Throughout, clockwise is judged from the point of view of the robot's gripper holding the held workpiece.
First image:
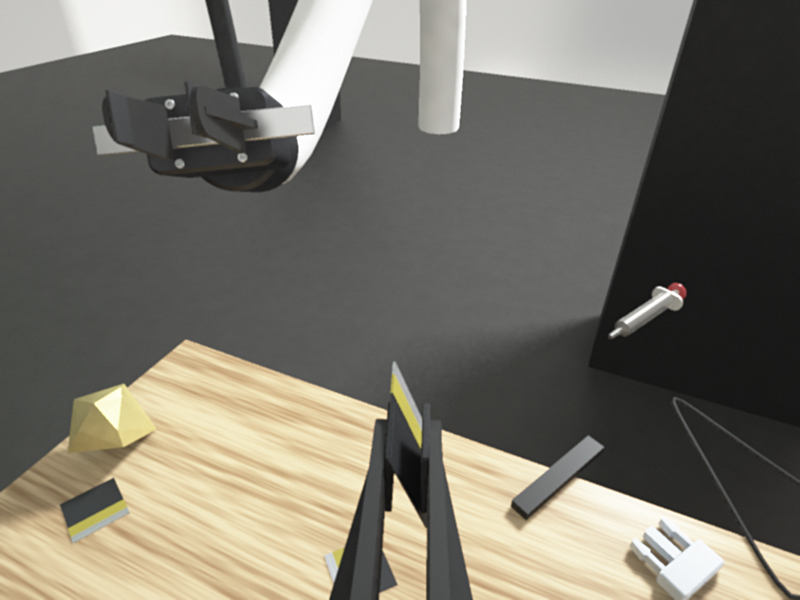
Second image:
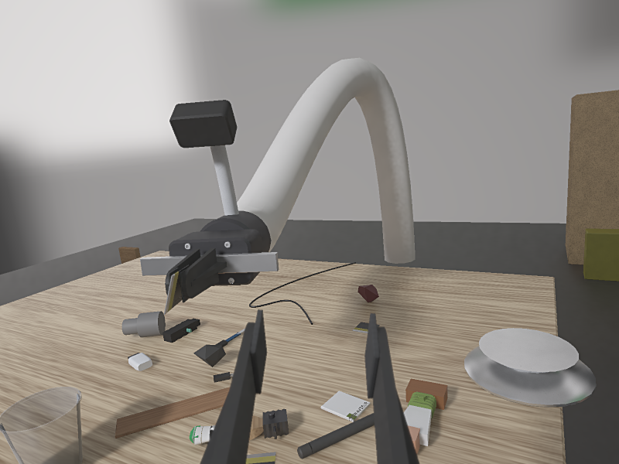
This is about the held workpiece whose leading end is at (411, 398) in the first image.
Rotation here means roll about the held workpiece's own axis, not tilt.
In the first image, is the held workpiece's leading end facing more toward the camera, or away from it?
Away
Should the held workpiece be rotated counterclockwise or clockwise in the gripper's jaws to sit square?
Clockwise
